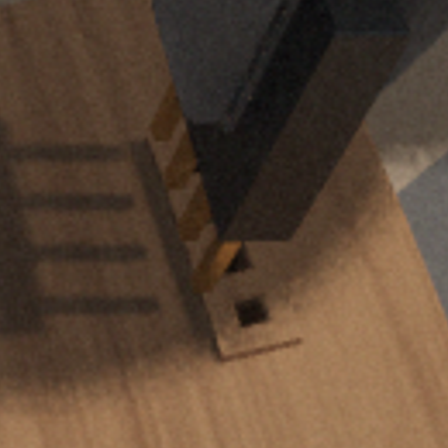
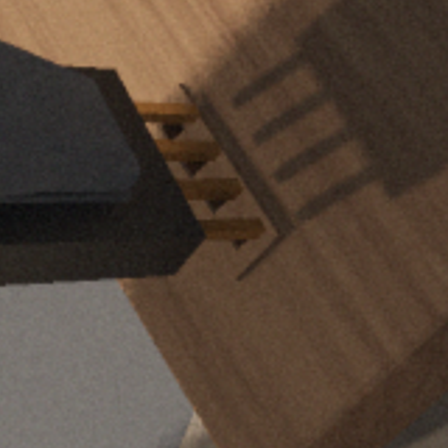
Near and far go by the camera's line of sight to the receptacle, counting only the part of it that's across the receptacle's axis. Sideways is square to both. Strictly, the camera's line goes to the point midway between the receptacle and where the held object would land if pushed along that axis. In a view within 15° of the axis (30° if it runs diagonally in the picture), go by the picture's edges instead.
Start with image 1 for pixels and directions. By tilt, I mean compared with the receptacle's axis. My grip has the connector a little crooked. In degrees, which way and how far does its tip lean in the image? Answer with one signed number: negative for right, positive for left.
12°

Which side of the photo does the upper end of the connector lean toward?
The right.

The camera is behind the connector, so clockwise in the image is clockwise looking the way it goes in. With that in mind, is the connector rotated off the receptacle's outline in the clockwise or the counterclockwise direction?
It's rotated off in the clockwise direction.

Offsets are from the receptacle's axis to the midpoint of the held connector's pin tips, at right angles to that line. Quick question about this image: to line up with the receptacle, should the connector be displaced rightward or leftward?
It should be displaced rightward.

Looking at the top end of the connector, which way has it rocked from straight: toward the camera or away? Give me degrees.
Away from the camera, 6°

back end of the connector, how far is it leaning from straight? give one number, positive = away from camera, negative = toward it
+6°

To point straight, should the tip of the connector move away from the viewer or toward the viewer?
away
